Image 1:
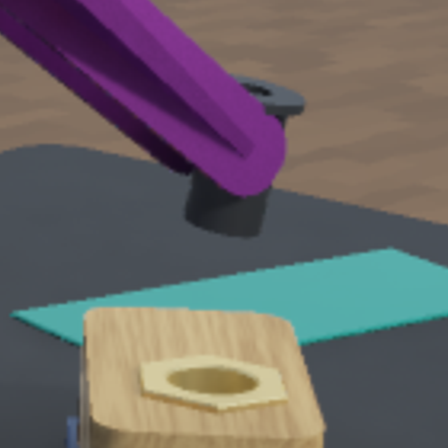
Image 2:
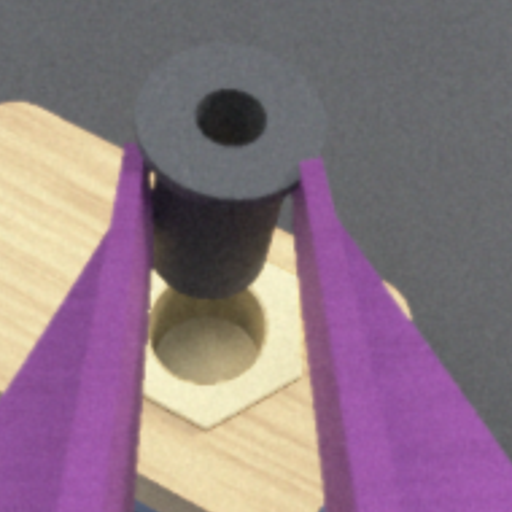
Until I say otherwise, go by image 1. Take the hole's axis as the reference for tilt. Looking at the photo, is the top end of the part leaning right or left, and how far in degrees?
Right, 8.9°
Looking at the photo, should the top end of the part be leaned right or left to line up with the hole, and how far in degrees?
Left, 8.9°
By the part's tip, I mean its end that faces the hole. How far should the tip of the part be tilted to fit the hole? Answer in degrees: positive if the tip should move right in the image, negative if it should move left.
+8.9°
